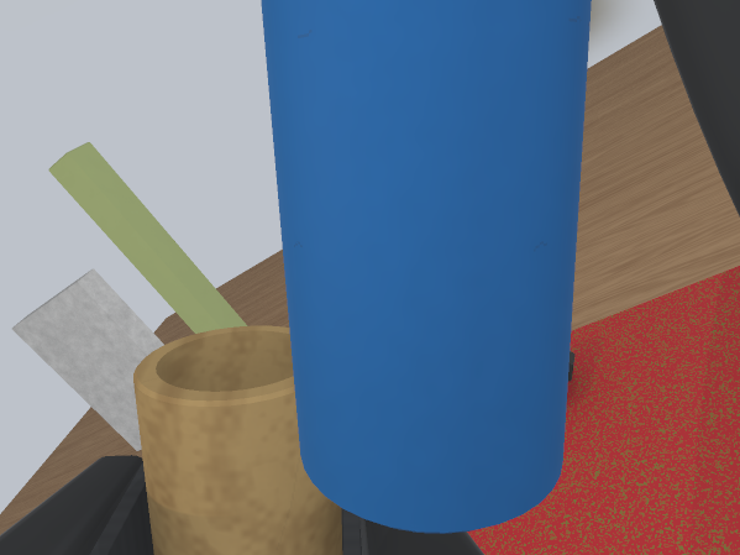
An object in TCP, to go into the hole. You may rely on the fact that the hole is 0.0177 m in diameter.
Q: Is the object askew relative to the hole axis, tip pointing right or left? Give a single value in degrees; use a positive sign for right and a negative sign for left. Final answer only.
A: 2

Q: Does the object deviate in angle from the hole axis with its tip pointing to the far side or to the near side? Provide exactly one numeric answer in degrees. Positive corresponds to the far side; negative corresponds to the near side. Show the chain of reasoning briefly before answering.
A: If it were straight, the object would be seen about 59° from end-on
It's seen about 55° from end-on
Its rear end leans 59 - 55 = 4° to the near side, so its tip points to the far side
So: 4

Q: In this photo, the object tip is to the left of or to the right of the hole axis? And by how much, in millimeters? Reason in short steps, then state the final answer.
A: Tip at x=427, y=448, hole at x=237, y=357
Gap along the axis ≈ 3.0 mm
Pushed straight in, it lands at x=427, y=488
Its miss has a component of 172.1 px right
Scale that way ≈ 10.99 px/mm
Offset = 172.1 / 10.99 = 15.7 mm
So: right, 15.7 mm

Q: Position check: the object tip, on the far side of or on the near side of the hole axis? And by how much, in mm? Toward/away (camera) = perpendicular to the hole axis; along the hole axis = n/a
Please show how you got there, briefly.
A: Tip at x=427, y=448, hole at x=237, y=357
Gap along the axis ≈ 3.0 mm
Pushed straight in, it lands at x=427, y=488
Its miss has a component of 135.3 px to the near side
Scale that way ≈ 5.1 px/mm
Offset = 135.3 / 5.1 = 26.5 mm
So: near side, 26.5 mm

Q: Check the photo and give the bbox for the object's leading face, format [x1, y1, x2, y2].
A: [313, 391, 547, 533]

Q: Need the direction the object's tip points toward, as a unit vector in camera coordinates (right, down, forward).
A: [0.05, 0.96, 0.27]

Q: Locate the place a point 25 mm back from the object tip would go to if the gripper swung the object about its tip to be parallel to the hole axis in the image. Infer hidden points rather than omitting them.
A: x=426, y=61
